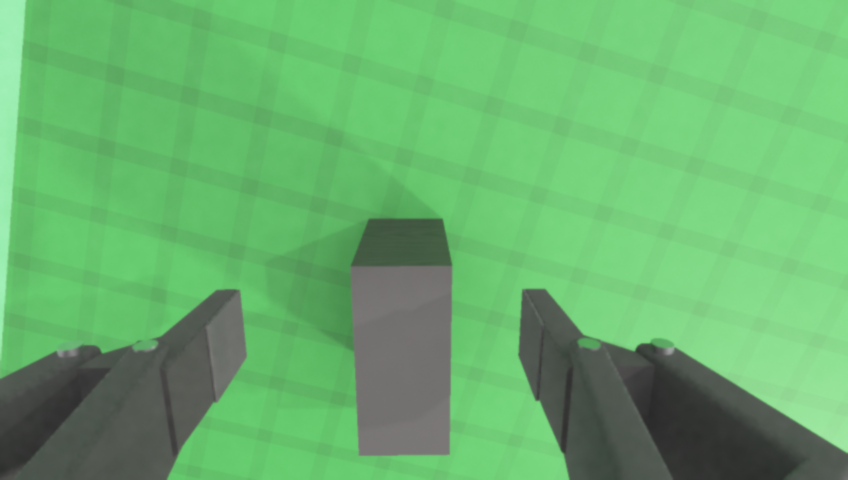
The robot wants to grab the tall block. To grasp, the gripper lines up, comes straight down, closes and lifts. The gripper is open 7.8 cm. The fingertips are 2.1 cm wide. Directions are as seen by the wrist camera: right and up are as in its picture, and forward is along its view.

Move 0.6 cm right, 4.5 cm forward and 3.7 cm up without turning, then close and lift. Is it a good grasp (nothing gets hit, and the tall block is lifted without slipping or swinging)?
No

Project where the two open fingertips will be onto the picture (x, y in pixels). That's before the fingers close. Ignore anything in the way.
[302, 204] and [513, 204]

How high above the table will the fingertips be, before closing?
2.8 cm
